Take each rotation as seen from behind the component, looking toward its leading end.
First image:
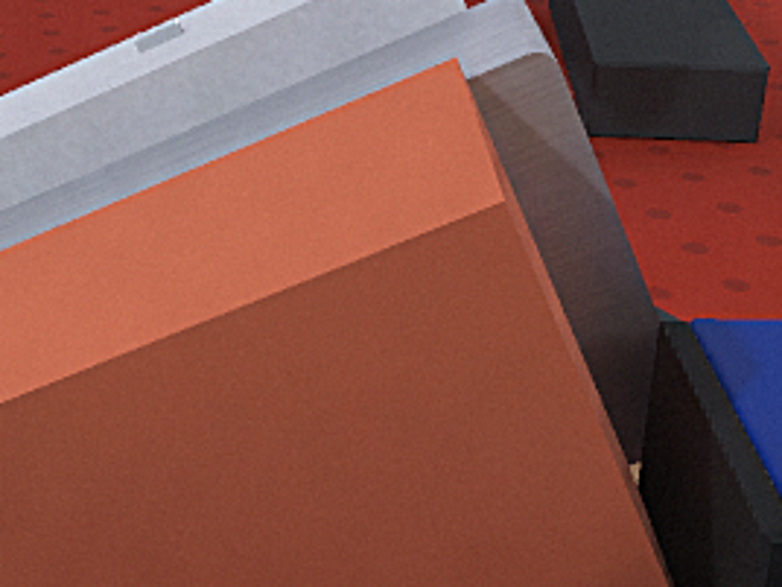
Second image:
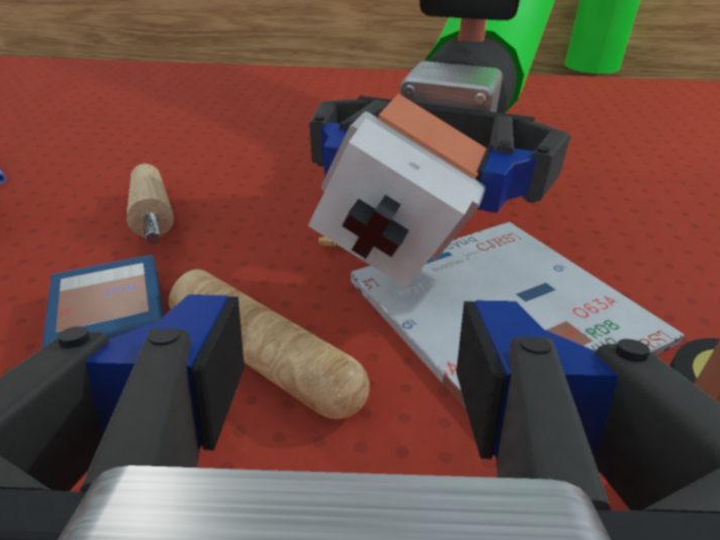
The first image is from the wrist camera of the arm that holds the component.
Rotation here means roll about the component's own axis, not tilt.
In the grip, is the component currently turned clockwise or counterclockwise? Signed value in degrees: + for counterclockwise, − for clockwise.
25.2
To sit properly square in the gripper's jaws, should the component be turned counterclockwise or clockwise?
clockwise
